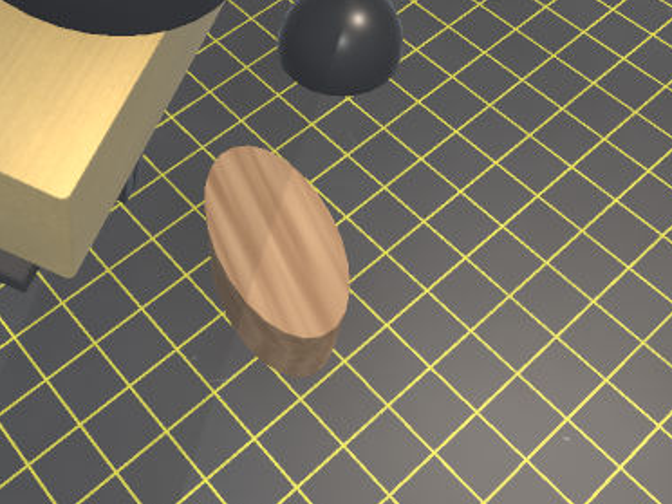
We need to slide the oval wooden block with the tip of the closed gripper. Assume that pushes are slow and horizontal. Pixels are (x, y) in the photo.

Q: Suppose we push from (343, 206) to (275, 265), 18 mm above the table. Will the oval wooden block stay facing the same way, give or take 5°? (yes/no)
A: yes
